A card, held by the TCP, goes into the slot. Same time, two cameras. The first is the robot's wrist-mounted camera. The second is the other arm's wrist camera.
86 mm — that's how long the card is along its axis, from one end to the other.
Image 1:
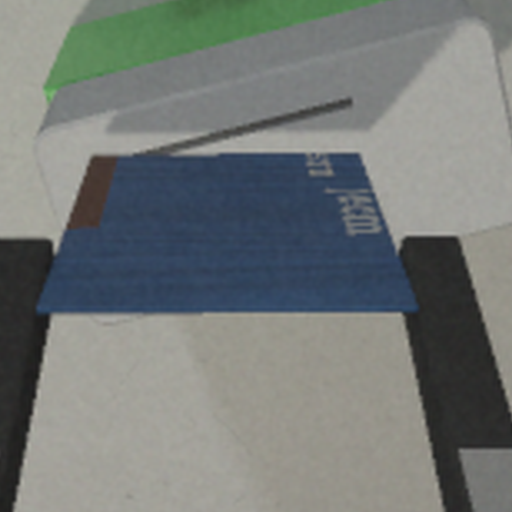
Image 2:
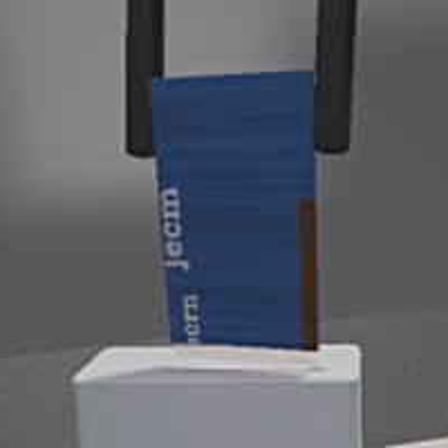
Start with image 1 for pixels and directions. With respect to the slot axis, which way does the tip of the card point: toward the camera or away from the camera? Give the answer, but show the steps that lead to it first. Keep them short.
If it were straight, the card would be seen about 17° from end-on
It's seen about 15° from end-on
Its back end leans 17 - 15 = 2° toward the camera, so its tip points away from the camera
=> away

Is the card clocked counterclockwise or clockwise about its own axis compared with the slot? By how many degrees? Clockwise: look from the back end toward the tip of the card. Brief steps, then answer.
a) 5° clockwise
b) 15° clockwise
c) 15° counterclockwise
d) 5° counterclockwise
Across its tip, its midline runs from (98, 156) to (352, 155)
Matched to the slot, that would run from (103, 187) to (349, 123)
So it's rolled about 15° clockwise
=> b

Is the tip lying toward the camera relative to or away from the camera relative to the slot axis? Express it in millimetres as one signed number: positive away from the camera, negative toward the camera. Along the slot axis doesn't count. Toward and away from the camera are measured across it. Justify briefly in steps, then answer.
Image 1: tip at (225, 155), slot at (222, 135)
Image 2: tip at (242, 347), slot at (242, 370)
Let g be the gap along the axis, d the offset away from image 1's camera, and s the offset to the right in image 1
s ≈ 0.4 mm
In image 1 it looks 4.1 mm out along the axis: 0.28 g + 0.96 d = 4.1
In image 2 it looks 7.9 mm out along the axis: 0.96 g + 0.25 d + 0.09 s = 7.9
Solving: g = 7.7 mm, d = 2.0 mm
=> 2.0

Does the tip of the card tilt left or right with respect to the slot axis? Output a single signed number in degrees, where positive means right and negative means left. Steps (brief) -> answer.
Tip at (225, 155)
50 mm back along its center line: (226, 232)
If it were straight, that would be at (230, 244)
The difference has a component of 2.8 px left
At about 5.99 px/mm, that's 2.8 / 5.99 = 0.5 mm
Its back end leans asin(0.5 / 50) = 1° that way, so its tip points right
=> 1

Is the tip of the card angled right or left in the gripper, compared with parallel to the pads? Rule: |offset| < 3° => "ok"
ok
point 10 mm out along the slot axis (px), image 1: (223, 149)
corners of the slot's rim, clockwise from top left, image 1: (94, 163), (350, 97), (352, 107), (97, 173)
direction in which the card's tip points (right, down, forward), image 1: [-0.01, -0.29, 0.96]
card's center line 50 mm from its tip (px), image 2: (234, 195)
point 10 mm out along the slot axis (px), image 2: (241, 341)
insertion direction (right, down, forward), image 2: [0.05, 0.94, 0.34]
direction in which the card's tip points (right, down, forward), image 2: [0.06, 0.92, 0.38]
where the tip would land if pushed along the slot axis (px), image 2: (243, 368)
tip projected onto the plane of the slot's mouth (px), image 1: (225, 144)

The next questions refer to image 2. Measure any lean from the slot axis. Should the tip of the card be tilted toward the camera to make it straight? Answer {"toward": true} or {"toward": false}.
{"toward": true}

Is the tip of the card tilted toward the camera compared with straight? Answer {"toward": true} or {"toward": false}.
{"toward": false}
